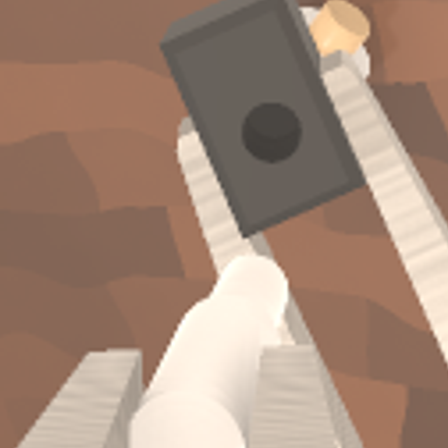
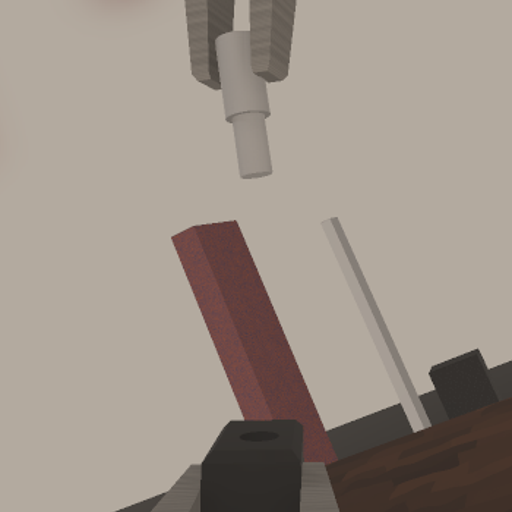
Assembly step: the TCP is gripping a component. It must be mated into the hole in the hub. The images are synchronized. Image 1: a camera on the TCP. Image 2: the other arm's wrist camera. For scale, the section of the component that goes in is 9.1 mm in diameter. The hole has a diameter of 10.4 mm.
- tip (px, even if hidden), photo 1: [254, 288]
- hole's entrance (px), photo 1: [271, 132]
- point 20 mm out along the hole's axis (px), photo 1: [267, 164]
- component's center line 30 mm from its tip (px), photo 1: [205, 404]
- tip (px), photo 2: [256, 175]
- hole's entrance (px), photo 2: [259, 436]
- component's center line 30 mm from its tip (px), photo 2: [241, 71]
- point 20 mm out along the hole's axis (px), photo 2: [259, 355]
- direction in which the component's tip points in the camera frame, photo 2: [0.16, 0.97, -0.18]
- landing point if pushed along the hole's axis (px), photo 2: [254, 438]
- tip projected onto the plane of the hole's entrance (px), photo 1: [272, 147]

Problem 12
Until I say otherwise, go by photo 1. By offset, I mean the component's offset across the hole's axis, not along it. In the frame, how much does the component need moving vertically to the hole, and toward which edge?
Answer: 3 mm, toward the top edge

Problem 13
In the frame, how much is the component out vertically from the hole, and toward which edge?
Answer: 3 mm, toward the bottom edge

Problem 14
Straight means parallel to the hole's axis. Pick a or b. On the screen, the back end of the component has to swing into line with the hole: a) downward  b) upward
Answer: b

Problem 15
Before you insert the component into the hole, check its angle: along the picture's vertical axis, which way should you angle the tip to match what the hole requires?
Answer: Down

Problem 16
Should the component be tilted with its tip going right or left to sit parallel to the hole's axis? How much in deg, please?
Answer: left, 7.5°

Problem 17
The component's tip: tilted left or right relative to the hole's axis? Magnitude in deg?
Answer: right, 7.5°

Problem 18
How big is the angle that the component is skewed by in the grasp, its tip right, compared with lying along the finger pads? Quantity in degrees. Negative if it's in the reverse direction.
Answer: +7.6

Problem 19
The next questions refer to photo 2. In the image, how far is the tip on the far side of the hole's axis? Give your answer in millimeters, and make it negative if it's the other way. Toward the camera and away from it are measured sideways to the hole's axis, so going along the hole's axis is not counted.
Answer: -2

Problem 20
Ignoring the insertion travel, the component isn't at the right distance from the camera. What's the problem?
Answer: It's too close to the camera.
